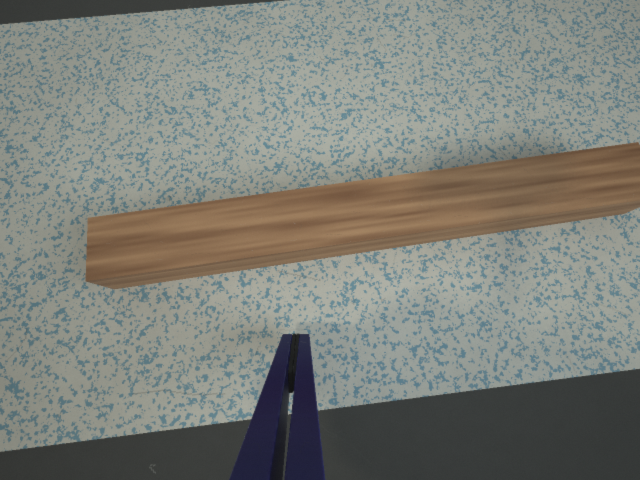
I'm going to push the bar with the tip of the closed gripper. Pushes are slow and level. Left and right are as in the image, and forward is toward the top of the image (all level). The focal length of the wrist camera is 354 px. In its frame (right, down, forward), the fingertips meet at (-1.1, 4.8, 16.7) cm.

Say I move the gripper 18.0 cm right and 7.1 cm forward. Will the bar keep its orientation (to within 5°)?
Yes
